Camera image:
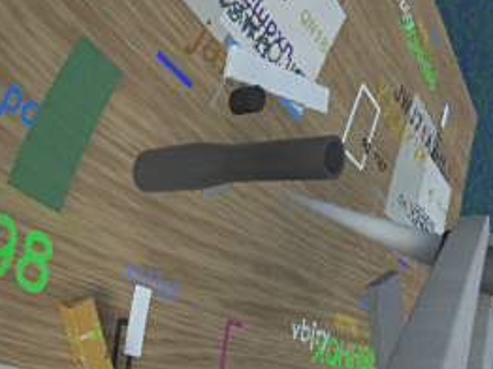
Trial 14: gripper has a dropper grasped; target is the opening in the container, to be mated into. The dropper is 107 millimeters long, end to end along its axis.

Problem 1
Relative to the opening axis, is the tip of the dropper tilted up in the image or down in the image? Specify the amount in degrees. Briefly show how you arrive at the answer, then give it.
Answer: Tip at [287, 194]
50 mm back along its center line: [423, 246]
If it were straight, that would be at [420, 195]
The difference has a component of 56.7 px down in the image
At about 3.27 px/mm, that's 56.7 / 3.27 = 17.3 mm
Its rear end leans asin(17.3 / 50) = 20° that way, so its tip points up in the image
=> 20° up
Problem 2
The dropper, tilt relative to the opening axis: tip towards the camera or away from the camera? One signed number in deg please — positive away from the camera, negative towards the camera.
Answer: -19
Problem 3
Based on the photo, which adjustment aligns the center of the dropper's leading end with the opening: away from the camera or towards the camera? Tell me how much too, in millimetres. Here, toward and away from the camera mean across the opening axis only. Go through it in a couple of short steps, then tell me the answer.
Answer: Tip at [287, 194], opening at [333, 157]
Gap along the axis ≈ 1.7 mm
Pushed straight in, it lands at [283, 194]
Its miss has a component of 49.9 px towards the camera
Scale that way ≈ 1.61 px/mm
Offset = 49.9 / 1.61 = 31.0 mm
=> 31.0 mm away
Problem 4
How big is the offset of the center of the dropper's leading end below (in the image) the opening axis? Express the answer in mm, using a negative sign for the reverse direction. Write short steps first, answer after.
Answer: Tip at [287, 194], opening at [333, 157]
Gap along the axis ≈ 1.7 mm
Pushed straight in, it lands at [283, 194]
Its miss has a component of 35.1 px down in the image
Scale that way ≈ 2.79 px/mm
Offset = 35.1 / 2.79 = 12.6 mm
=> 12.6
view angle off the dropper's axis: 71°
